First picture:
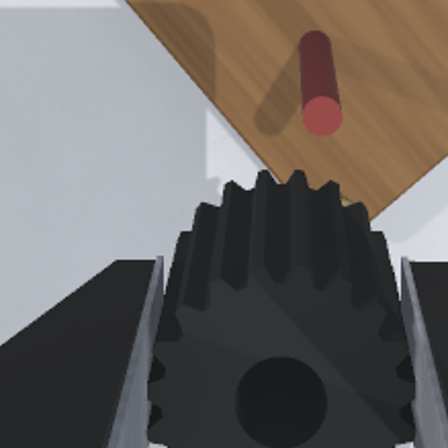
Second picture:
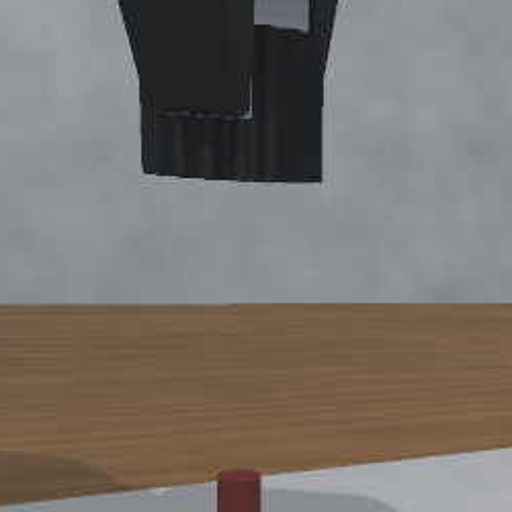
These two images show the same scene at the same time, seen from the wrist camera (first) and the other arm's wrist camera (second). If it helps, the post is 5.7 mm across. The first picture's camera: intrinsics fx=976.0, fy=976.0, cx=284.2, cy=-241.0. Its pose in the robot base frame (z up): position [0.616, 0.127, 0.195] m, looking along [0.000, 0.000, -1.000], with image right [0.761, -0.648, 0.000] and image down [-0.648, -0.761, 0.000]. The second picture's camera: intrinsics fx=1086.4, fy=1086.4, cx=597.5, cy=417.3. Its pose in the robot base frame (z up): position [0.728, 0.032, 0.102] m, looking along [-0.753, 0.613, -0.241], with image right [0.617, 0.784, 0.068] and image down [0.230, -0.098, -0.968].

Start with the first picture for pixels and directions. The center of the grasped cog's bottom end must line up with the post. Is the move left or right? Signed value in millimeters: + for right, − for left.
+5.8
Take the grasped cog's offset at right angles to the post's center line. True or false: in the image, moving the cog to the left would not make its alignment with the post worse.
False
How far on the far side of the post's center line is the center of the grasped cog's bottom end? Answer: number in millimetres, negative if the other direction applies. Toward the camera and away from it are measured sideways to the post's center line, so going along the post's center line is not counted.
+1.9
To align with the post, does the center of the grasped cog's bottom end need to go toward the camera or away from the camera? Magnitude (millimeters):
toward, 1.9 mm
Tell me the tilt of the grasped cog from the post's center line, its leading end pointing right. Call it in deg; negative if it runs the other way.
0
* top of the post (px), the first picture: x=322, y=116
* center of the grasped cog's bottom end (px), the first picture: x=281, y=280
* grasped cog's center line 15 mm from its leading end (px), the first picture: x=281, y=372
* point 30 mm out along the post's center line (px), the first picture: x=332, y=214
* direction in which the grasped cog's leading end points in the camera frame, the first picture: [0.00, 0.00, 1.00]
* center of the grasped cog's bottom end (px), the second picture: x=234, y=177
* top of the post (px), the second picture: x=238, y=475
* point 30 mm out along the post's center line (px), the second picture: x=236, y=256
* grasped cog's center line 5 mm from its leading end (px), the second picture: x=234, y=138
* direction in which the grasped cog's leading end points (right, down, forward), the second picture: [-0.07, 0.97, 0.24]
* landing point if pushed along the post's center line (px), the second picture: x=238, y=462
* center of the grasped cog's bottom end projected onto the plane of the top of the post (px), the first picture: x=282, y=131
